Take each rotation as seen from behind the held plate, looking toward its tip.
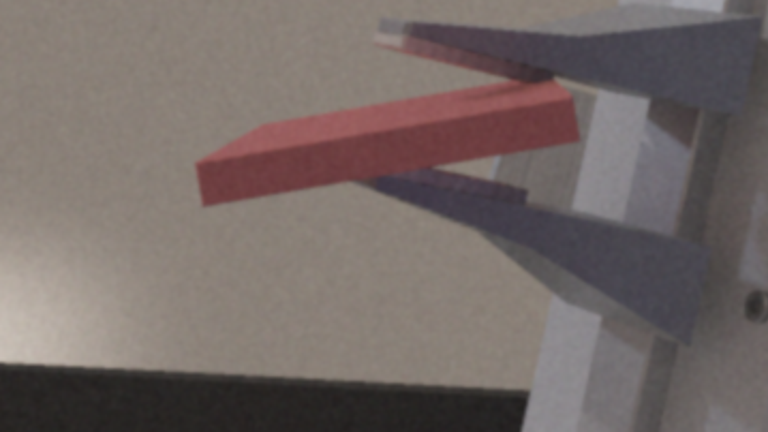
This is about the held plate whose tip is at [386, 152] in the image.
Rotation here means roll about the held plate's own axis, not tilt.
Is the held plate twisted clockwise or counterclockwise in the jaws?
clockwise
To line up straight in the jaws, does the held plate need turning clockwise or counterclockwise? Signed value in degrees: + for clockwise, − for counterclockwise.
-23
